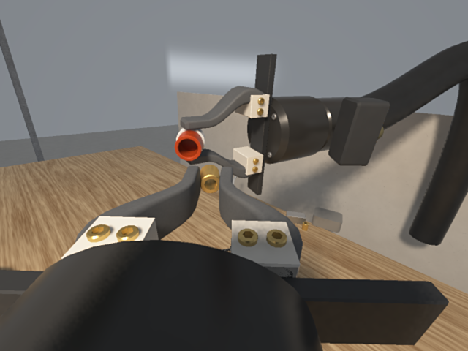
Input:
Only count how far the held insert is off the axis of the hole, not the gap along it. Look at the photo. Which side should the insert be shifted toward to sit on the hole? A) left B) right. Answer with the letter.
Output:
A
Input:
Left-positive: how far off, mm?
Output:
-16.8 mm
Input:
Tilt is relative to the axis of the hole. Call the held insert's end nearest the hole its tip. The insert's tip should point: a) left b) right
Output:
b
